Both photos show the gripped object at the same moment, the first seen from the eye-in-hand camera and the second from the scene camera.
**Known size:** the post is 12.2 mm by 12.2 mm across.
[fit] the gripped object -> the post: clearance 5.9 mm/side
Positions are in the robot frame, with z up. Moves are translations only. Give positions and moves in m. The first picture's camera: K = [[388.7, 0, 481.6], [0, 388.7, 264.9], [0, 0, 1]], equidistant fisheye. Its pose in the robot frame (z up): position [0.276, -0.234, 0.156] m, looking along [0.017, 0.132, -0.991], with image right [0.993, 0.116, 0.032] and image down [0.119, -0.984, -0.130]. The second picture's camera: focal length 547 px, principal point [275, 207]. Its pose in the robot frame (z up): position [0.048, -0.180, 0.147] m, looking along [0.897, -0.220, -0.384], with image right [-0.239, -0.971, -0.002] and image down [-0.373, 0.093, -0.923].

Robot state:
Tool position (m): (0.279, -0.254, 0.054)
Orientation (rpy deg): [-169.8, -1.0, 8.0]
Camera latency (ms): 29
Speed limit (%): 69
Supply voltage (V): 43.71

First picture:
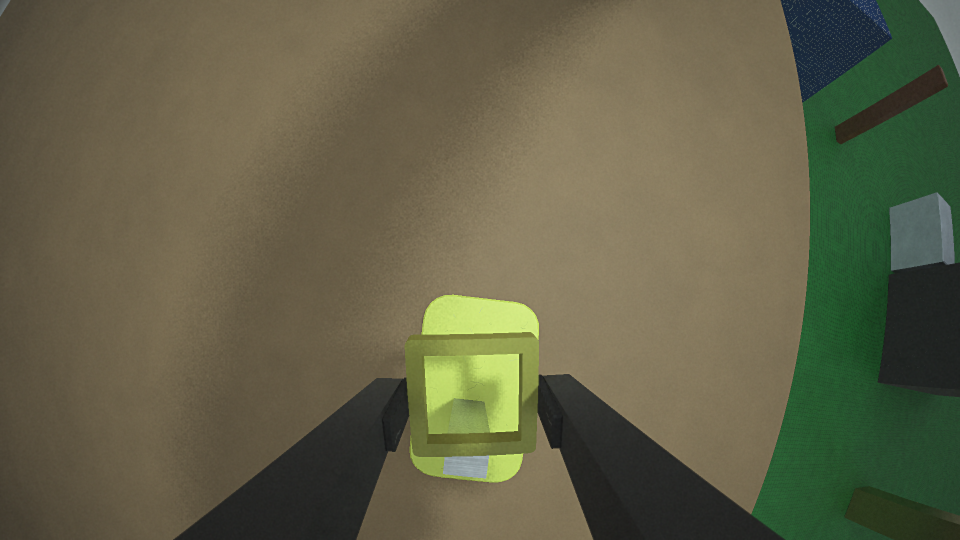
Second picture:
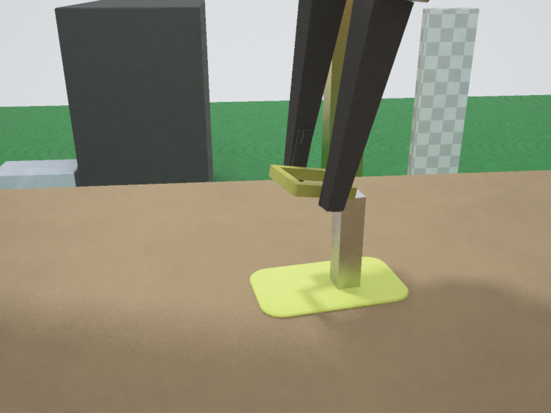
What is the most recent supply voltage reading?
43.71 V
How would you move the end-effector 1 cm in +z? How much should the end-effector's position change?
(0.000, 0.000, 0.010)
